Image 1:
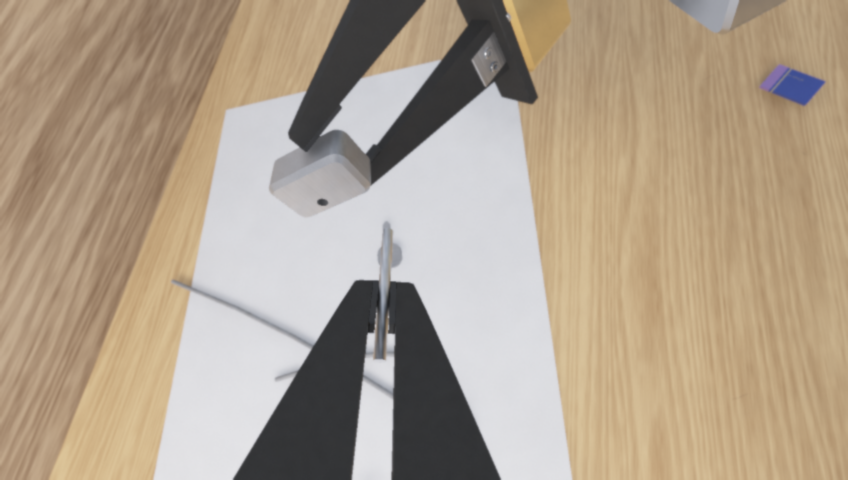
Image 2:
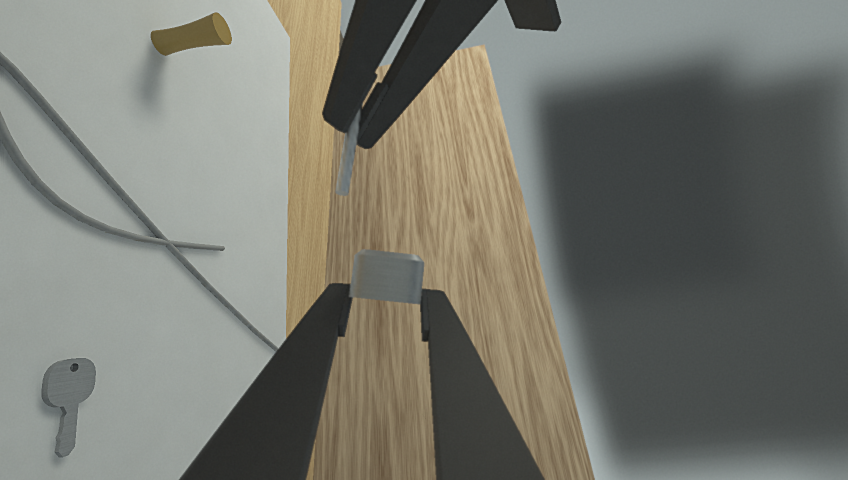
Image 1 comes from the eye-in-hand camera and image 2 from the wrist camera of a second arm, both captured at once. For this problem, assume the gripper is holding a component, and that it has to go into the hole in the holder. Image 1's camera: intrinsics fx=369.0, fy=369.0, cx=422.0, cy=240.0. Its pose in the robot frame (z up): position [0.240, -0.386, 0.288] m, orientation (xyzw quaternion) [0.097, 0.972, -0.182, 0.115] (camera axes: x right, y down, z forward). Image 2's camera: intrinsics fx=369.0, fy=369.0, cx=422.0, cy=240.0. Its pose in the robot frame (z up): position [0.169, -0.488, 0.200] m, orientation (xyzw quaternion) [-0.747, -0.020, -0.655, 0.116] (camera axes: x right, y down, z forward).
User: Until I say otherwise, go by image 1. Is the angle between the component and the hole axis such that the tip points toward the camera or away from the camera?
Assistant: Toward
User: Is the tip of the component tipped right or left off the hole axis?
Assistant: Right
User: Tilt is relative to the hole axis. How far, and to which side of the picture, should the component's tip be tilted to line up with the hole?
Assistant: 5° to the left
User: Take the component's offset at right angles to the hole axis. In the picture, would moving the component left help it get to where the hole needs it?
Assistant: Yes
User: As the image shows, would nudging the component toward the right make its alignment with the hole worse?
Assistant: Yes
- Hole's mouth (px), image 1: (322, 202)
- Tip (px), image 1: (387, 231)
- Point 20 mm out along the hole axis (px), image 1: (318, 242)
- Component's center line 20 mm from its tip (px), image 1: (384, 277)
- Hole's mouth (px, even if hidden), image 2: (378, 257)
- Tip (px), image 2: (341, 193)
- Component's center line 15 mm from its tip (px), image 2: (348, 152)
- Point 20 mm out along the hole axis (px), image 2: (384, 206)
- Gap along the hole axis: 16.9 mm
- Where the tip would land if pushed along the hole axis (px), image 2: (334, 244)
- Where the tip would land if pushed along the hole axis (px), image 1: (386, 198)
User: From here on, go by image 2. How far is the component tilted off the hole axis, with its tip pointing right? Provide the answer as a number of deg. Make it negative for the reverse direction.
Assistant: 0
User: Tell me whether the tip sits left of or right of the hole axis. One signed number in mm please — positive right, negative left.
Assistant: -15.4
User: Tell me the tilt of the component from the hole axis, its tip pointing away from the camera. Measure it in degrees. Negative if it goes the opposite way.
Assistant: -6
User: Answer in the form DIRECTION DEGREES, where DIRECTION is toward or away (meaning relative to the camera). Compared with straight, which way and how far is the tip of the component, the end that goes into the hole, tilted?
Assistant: toward 6
